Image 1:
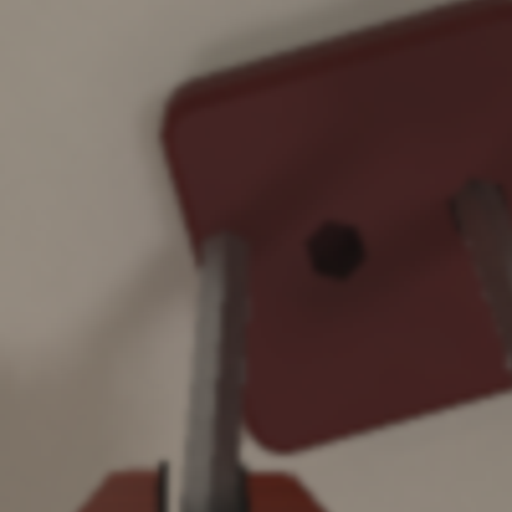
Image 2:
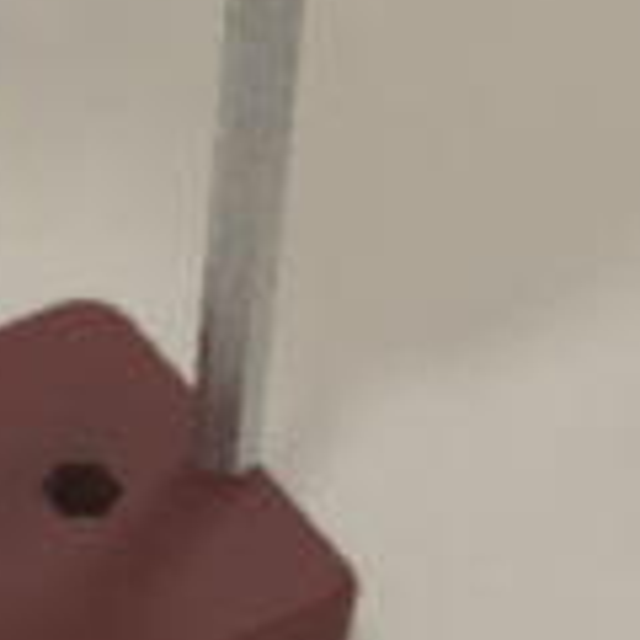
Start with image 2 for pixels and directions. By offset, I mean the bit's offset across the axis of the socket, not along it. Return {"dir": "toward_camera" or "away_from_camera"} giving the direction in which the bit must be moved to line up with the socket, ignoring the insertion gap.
{"dir": "toward_camera"}

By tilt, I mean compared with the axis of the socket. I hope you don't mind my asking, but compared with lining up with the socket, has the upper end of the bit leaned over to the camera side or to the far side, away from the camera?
Far side

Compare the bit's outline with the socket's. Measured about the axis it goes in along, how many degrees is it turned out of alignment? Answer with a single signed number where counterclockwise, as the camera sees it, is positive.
-17.1 degrees

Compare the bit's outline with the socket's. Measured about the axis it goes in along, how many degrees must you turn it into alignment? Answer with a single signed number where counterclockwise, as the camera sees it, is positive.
+17.1 degrees

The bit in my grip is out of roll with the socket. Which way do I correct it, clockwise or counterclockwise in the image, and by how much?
Counterclockwise, by 17.1°.

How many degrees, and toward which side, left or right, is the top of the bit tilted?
3.0 degrees, left

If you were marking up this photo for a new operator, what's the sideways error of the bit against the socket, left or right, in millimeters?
Right, 8.4 mm
